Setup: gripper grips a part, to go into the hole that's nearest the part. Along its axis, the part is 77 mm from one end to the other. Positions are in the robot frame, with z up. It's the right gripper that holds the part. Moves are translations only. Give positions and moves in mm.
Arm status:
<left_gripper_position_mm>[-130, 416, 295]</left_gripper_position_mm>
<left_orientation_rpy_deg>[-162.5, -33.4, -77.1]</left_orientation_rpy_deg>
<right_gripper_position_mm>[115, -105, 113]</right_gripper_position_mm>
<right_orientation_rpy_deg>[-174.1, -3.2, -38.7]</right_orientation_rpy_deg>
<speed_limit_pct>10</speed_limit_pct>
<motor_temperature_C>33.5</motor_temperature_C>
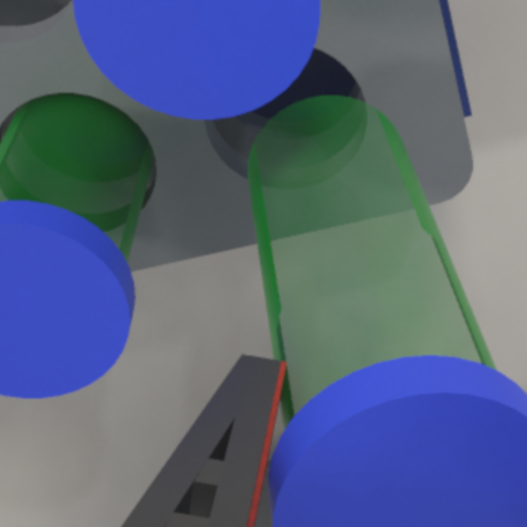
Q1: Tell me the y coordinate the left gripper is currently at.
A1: 416

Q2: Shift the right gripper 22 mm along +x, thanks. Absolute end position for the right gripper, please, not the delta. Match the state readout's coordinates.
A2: [137, -105, 113]
